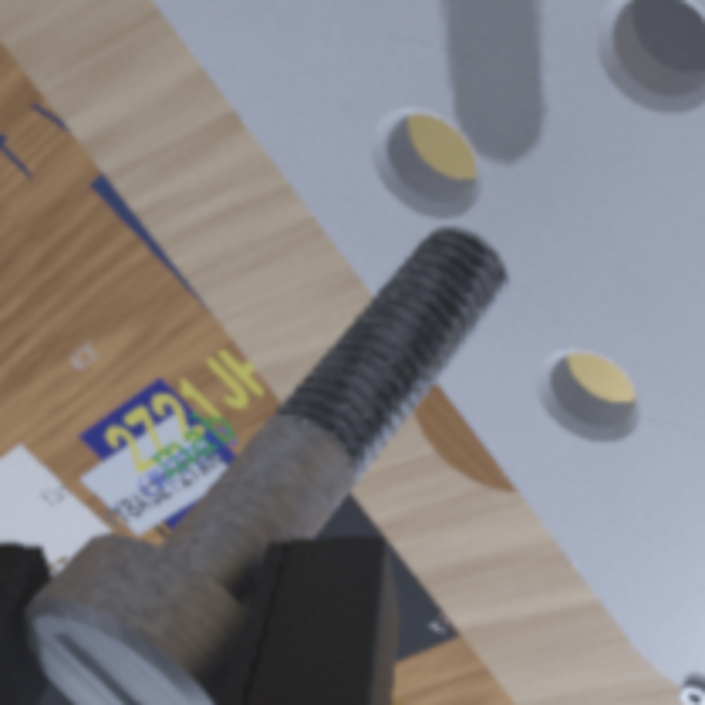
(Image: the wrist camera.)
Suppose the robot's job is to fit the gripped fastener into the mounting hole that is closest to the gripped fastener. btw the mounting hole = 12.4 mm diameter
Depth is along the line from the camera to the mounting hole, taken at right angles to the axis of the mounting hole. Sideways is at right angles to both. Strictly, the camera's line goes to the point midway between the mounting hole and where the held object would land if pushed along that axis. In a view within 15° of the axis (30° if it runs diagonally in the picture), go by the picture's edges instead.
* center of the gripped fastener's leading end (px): (468, 263)
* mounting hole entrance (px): (426, 164)
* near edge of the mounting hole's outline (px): (450, 134)
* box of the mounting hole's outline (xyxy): [381, 119, 471, 208]
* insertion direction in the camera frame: [0.33, -0.64, 0.70]
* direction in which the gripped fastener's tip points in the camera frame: [0.42, -0.69, 0.59]
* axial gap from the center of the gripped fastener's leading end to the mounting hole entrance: 9.8 mm
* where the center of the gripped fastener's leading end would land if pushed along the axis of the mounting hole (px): (501, 222)
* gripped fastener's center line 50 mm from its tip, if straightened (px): (256, 524)

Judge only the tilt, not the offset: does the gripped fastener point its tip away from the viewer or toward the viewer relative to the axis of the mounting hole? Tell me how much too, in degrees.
toward, 9°
